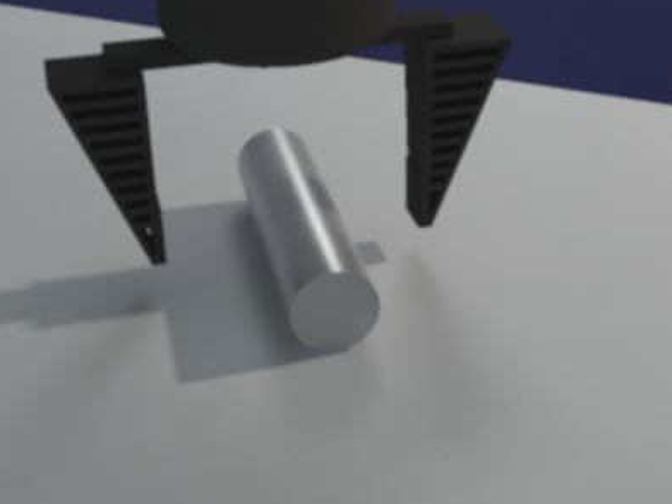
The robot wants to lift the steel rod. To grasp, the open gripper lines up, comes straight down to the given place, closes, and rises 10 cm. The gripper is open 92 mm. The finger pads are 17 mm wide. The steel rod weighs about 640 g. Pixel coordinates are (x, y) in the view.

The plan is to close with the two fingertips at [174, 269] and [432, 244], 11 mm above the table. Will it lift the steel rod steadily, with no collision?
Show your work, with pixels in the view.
Way in: clear.
The fingers overlap it by 19 mm from their tips.
Width at the pads: 30 mm
Once gripped, the pads press on it head-on.
Weight: about 640 g
Center of mass: [301, 229], 14 mm horizontally from the middle of where it's gripped
The pads can hold that.
Answer: Yes
